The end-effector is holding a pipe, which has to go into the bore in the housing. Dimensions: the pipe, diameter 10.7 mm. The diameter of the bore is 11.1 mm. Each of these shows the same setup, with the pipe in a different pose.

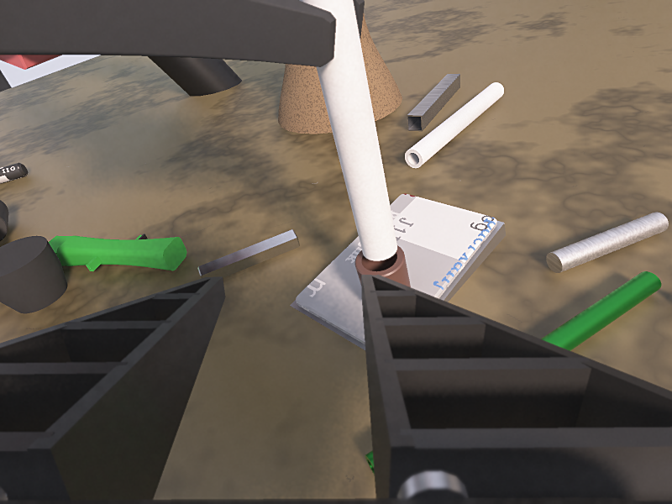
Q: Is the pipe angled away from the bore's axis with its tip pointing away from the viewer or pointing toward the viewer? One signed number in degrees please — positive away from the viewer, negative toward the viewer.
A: -3
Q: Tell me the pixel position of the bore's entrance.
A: (379, 258)
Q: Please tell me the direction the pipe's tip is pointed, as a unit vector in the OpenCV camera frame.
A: [0.23, 0.76, 0.61]

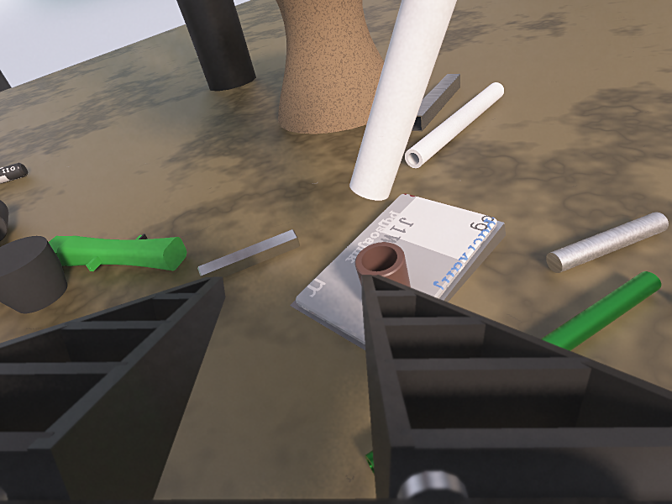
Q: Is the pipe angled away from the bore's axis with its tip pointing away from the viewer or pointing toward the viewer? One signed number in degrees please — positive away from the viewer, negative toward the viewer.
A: -5
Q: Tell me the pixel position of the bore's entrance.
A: (379, 258)
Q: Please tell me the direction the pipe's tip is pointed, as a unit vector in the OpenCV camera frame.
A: [-0.23, 0.79, 0.56]

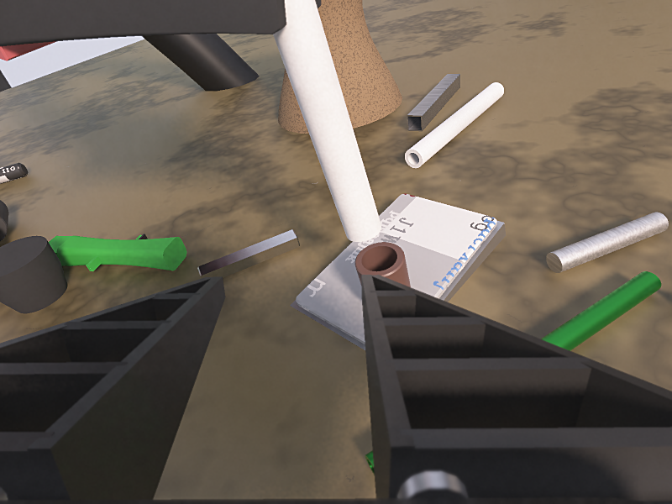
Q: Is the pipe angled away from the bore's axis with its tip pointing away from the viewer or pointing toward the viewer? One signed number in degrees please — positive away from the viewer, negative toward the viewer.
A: -5
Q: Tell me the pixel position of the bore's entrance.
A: (379, 258)
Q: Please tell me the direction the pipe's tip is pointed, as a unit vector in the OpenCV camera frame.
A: [0.30, 0.75, 0.58]

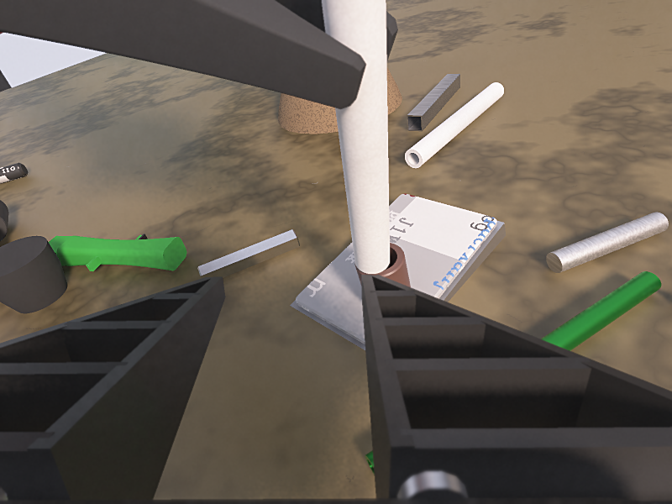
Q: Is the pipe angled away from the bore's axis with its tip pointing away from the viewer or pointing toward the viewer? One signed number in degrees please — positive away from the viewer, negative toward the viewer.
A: +10
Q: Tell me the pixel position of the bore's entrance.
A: (379, 258)
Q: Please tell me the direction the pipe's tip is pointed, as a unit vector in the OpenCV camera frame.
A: [0.11, 0.62, 0.78]

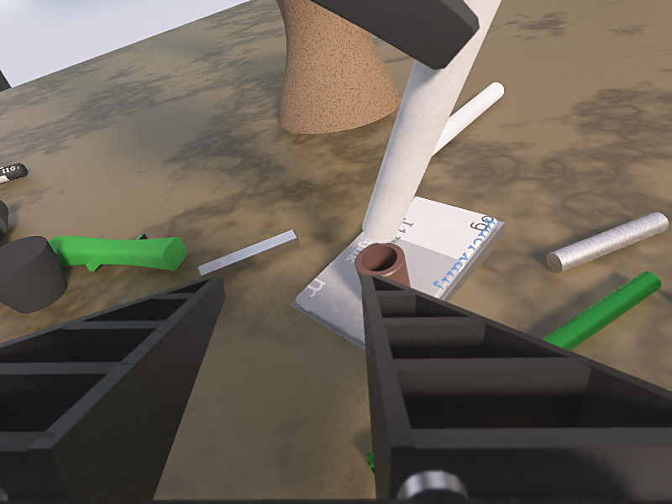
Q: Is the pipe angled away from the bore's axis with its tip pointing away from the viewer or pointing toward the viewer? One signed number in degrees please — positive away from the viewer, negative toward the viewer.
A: +17
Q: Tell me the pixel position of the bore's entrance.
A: (379, 258)
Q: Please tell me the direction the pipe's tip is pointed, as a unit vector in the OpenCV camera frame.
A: [-0.14, 0.54, 0.83]

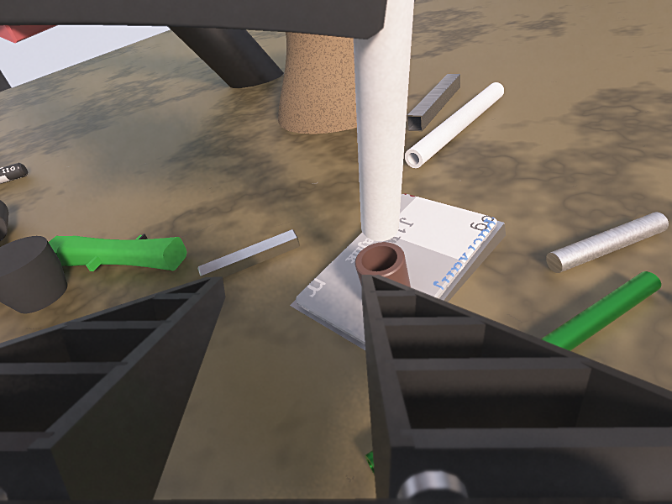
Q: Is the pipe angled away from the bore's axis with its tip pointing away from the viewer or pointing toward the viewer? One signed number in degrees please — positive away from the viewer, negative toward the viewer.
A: +11
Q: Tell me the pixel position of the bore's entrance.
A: (379, 258)
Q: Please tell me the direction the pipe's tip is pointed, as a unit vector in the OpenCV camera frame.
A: [0.08, 0.61, 0.79]

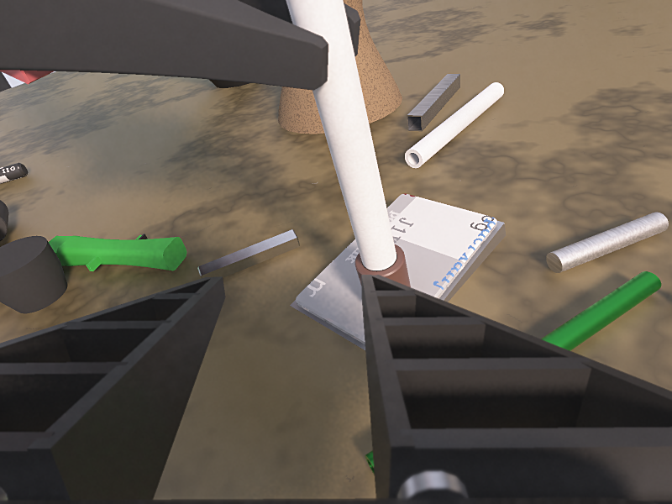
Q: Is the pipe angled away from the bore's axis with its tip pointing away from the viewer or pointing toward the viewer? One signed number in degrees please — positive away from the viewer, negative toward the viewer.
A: 0
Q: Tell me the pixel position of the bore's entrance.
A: (379, 258)
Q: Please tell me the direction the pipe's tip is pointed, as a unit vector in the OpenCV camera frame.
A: [0.25, 0.72, 0.65]

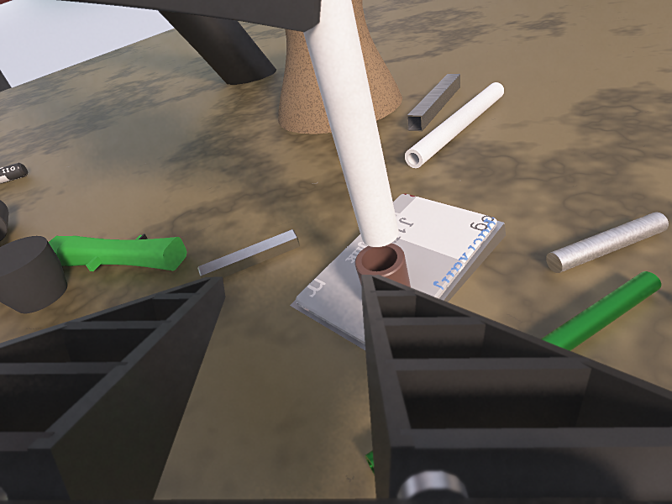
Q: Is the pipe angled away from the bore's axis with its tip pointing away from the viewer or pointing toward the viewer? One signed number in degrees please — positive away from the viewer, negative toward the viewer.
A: -1
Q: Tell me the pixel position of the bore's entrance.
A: (379, 258)
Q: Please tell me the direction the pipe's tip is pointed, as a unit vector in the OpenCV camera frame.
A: [0.25, 0.73, 0.63]
